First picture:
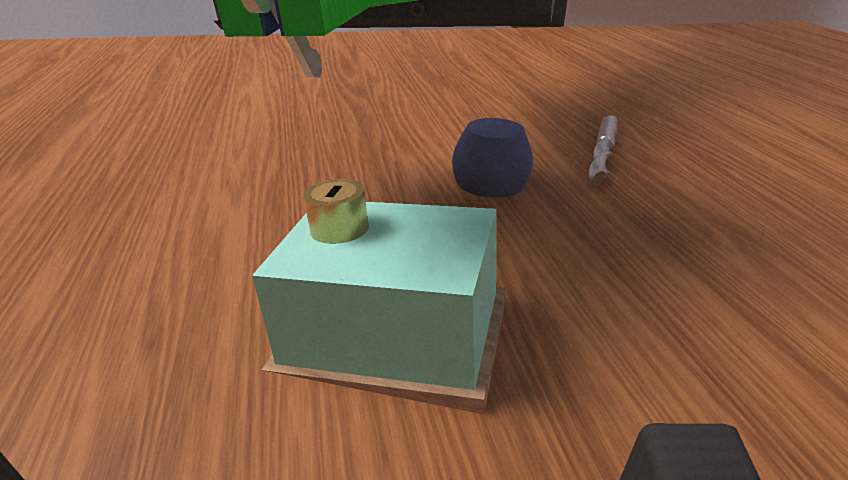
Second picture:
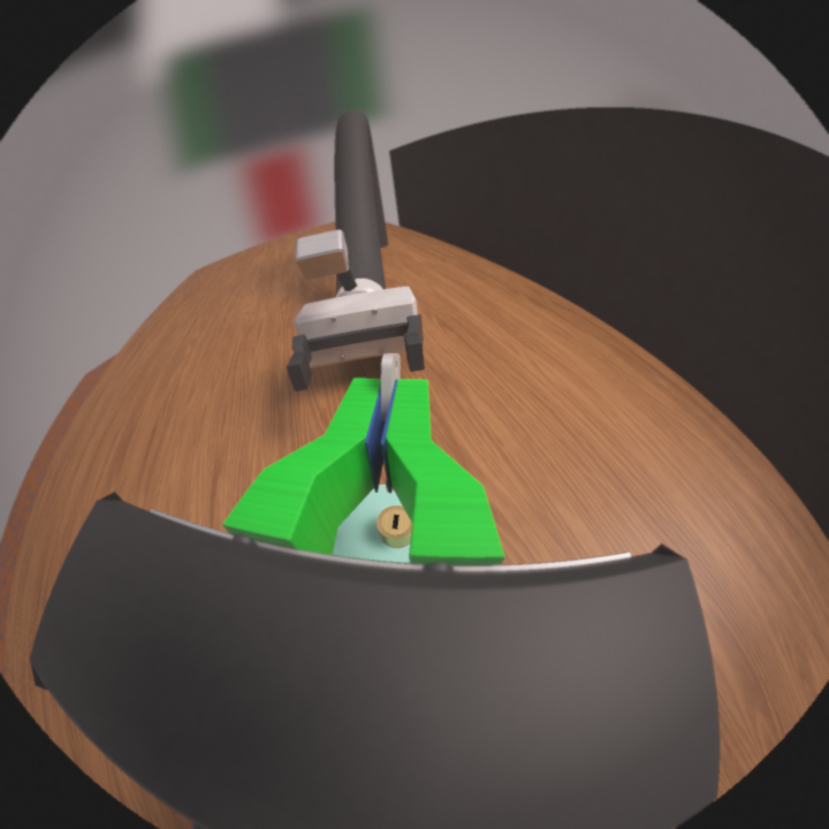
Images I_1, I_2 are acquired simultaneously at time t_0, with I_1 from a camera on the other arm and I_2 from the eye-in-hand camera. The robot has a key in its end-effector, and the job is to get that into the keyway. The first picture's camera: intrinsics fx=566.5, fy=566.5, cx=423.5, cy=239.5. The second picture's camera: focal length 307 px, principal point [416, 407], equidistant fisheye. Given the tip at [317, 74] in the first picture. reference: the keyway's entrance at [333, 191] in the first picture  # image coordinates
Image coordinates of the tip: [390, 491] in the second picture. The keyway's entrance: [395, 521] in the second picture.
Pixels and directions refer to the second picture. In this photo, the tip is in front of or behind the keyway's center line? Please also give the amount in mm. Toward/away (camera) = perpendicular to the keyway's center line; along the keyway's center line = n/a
2.8 mm in front
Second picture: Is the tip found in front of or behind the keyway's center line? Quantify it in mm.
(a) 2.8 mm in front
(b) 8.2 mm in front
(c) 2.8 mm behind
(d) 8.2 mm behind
a
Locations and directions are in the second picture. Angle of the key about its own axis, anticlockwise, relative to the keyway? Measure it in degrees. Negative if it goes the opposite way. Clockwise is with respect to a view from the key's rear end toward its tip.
0
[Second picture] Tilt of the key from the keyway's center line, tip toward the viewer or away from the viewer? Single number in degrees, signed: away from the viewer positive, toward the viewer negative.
-32
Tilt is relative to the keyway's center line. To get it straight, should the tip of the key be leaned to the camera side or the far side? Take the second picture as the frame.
Lean it 32° to the far side.
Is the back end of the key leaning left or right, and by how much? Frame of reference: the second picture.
Right, 9°
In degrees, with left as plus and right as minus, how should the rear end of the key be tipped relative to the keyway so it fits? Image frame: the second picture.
+9°
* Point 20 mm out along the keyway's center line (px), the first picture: [323, 124]
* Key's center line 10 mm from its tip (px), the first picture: [303, 46]
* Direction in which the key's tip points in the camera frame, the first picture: [0.19, 0.44, 0.88]
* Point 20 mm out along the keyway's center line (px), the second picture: [392, 501]
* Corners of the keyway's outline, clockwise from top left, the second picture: [393, 514], [399, 514], [397, 529], [391, 529]
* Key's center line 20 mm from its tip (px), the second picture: [390, 439]
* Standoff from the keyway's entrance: 32.9 mm
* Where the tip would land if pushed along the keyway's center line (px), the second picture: [396, 527]
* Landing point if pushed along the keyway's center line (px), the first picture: [335, 187]
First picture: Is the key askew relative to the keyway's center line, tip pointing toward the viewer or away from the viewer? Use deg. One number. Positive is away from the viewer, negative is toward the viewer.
30
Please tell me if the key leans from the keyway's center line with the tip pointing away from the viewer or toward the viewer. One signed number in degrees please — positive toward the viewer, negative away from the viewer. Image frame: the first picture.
-30
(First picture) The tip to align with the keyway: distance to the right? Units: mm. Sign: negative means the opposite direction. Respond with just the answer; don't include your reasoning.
-0.5
